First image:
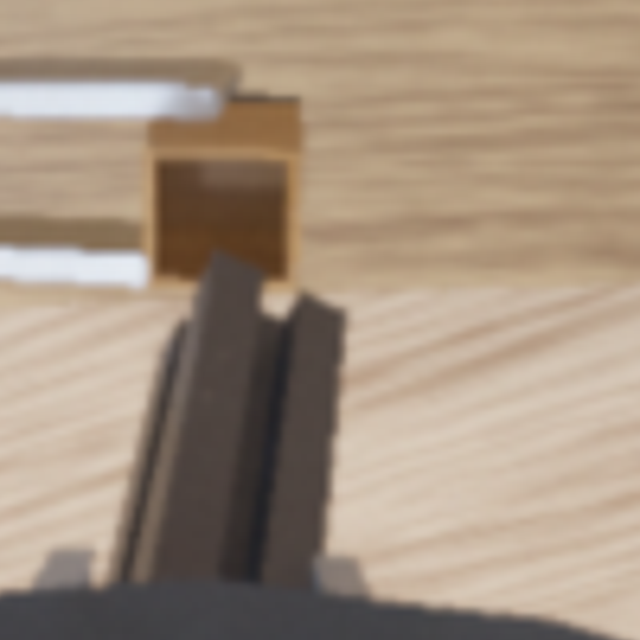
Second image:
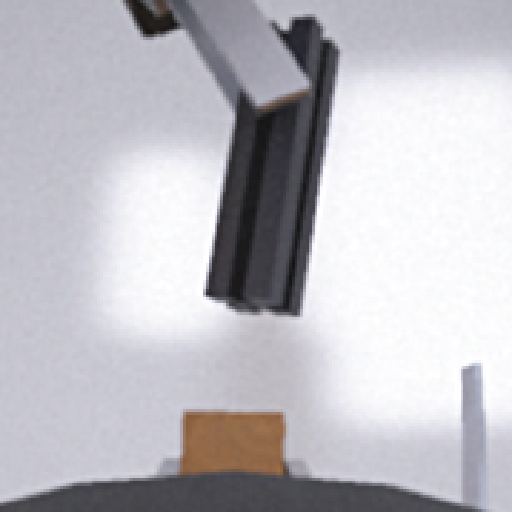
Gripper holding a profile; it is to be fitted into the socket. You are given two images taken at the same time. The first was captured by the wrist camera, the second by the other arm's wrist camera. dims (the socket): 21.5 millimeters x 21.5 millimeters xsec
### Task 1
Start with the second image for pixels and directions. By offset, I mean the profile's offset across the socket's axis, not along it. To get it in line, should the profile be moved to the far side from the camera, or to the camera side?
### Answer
To the camera side, 4.0 mm.

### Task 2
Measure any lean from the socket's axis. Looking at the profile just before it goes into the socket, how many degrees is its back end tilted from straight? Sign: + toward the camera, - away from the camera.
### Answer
+7°

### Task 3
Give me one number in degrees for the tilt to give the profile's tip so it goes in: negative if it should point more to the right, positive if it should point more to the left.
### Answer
-8°

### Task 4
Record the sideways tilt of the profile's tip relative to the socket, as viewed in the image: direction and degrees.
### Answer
Left, 8°

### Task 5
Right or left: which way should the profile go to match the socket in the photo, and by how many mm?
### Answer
Left, 3.2 mm

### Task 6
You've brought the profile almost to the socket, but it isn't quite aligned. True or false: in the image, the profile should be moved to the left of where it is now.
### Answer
True
